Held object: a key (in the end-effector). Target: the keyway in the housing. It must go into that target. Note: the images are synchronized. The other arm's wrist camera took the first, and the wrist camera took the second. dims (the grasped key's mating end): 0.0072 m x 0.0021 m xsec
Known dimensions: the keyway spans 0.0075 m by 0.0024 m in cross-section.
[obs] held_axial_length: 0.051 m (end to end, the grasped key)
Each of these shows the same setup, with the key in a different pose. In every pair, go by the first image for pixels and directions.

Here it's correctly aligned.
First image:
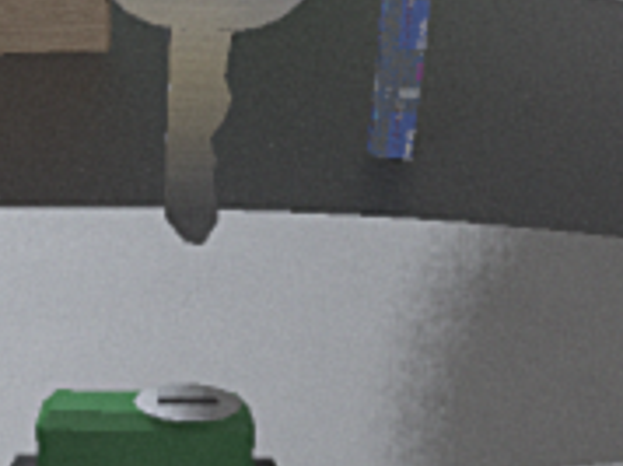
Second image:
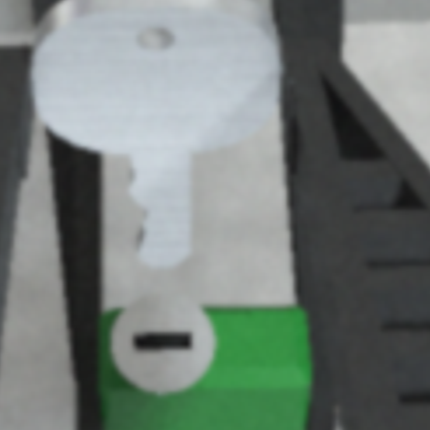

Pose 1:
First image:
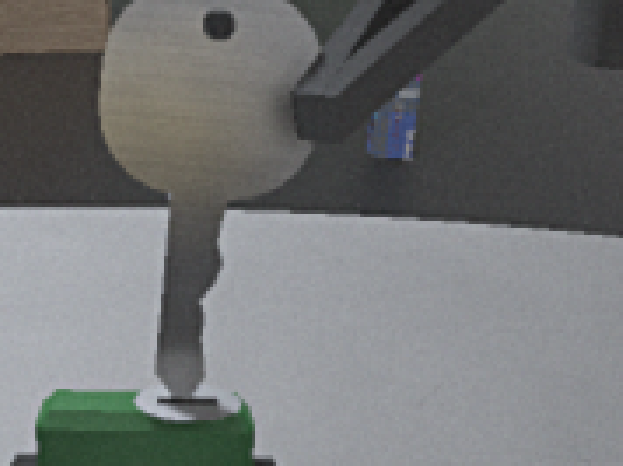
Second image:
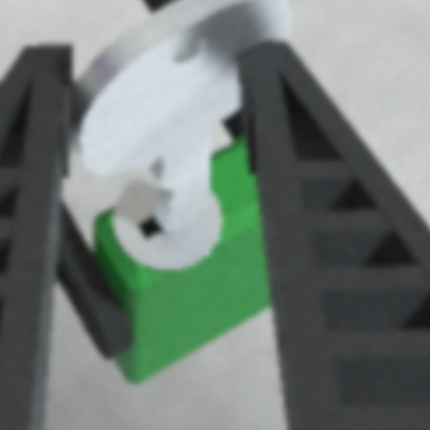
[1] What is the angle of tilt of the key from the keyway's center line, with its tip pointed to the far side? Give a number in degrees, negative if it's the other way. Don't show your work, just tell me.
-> -4

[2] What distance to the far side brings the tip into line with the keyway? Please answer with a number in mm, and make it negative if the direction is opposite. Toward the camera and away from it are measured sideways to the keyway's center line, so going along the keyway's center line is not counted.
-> -1.1

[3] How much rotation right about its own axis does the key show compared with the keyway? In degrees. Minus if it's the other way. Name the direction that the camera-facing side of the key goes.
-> 1

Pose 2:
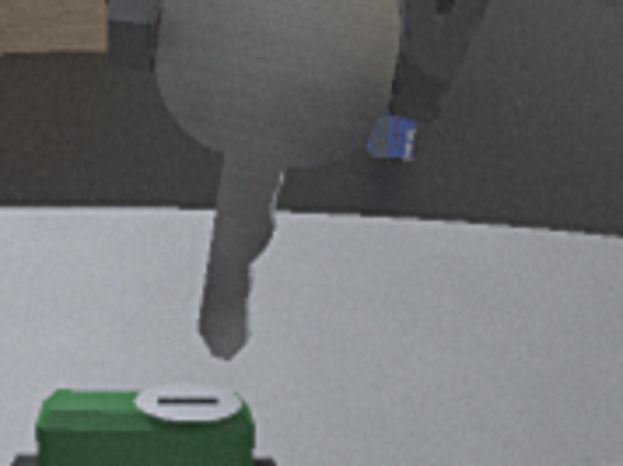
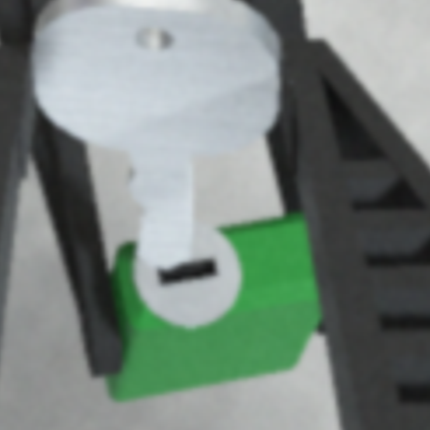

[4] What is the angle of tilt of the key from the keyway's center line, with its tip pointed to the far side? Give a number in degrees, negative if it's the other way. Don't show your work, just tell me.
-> 9

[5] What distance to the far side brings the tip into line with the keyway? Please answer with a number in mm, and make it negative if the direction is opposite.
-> -0.5

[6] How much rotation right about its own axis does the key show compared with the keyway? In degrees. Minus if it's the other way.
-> -19

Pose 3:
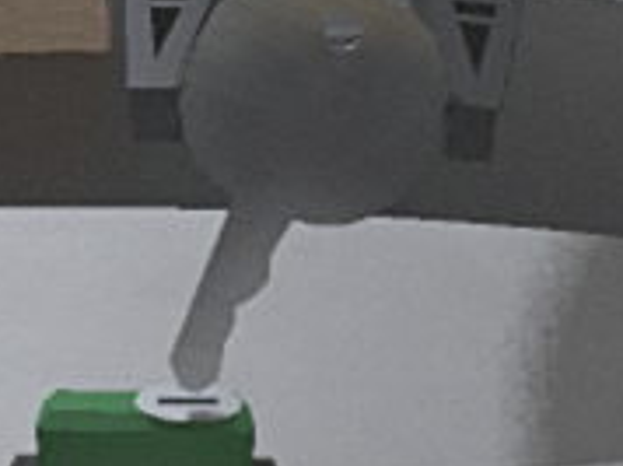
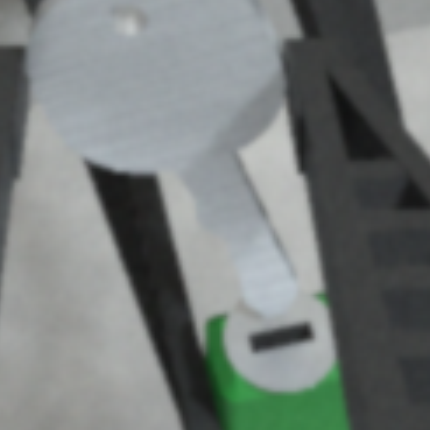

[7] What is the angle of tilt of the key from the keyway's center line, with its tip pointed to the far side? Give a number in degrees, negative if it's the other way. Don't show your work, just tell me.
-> 13

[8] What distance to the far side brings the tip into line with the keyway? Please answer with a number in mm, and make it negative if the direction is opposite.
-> 2.1

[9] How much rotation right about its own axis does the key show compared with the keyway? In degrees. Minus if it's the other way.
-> -12
